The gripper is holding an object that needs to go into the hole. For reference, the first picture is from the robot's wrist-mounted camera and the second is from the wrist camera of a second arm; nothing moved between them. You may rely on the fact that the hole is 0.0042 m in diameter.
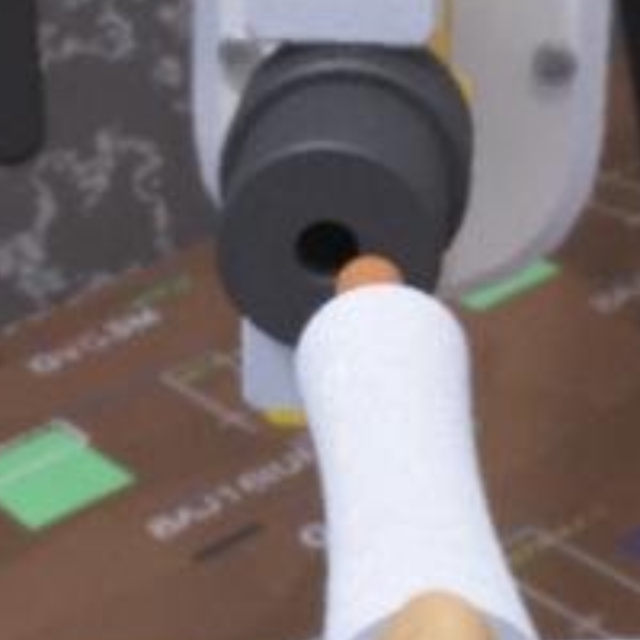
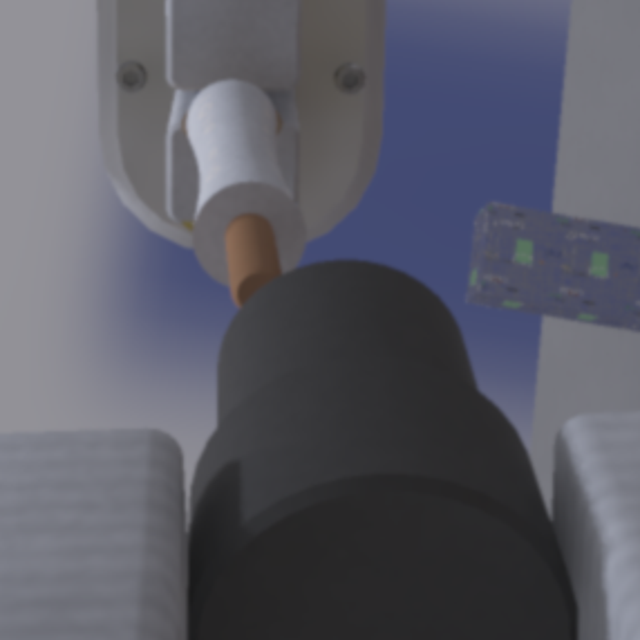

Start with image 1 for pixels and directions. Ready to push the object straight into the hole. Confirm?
Not yet. Swing the object's tail end 7 degrees left and 3 degrees away from the camera, pivoting on its tip. Move the object 2.9 mm left and 5.2 mm away from the camera. Then slide it straight in.
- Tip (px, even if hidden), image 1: (368, 284)
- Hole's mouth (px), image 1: (327, 251)
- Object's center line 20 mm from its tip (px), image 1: (392, 428)
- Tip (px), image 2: (258, 293)
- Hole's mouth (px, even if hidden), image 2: (341, 368)
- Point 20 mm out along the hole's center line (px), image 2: (319, 221)
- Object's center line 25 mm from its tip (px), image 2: (241, 186)
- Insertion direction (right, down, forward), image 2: [0.00, 0.34, -0.94]
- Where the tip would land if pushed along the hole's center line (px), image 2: (266, 424)
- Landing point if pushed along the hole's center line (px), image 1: (385, 187)
